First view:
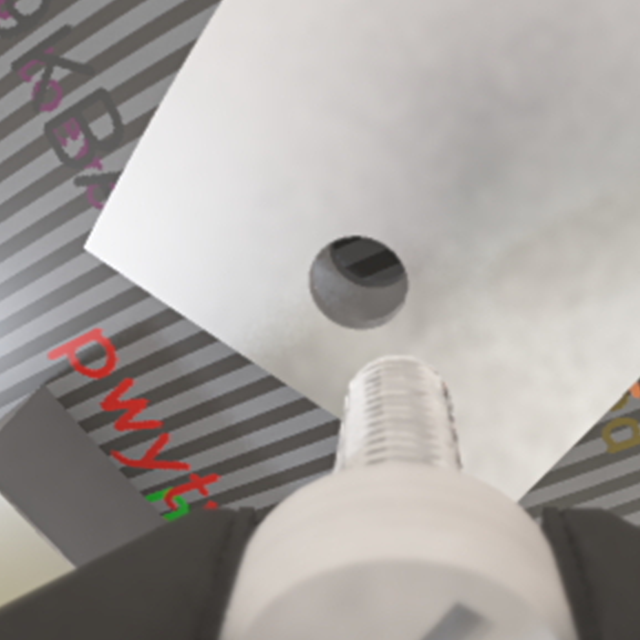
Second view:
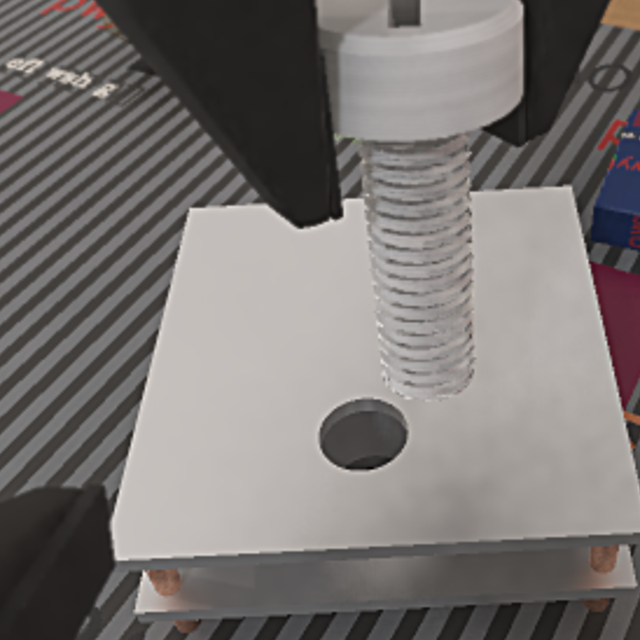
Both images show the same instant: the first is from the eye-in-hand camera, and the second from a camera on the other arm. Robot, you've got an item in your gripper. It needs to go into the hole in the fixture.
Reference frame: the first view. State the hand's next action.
Tilt the item's tail end 4 deg left and 9 deg away from the camera, pivoting on its tip. Move the item 11.3 mm left and 7.9 mm towards the camera. Then slide it straight in.
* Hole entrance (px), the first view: [358, 283]
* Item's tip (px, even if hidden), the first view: [398, 403]
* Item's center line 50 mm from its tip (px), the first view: [398, 607]
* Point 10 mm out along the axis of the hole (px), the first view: [348, 307]
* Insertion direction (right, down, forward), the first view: [0.10, -0.45, 0.89]
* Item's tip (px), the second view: [429, 372]
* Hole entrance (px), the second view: [363, 433]
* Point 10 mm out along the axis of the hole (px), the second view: [357, 399]
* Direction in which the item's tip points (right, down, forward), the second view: [0.05, 0.80, 0.59]
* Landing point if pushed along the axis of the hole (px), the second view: [434, 444]
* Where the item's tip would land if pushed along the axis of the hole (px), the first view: [410, 343]

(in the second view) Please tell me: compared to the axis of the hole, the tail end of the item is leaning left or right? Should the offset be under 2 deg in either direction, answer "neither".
neither

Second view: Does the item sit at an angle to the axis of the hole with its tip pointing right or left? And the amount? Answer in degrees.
Left, 1 deg

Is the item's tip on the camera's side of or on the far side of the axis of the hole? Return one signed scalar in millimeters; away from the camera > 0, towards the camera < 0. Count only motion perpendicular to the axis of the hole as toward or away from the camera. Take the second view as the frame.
-4.8

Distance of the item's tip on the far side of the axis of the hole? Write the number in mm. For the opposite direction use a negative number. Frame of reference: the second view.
-4.8
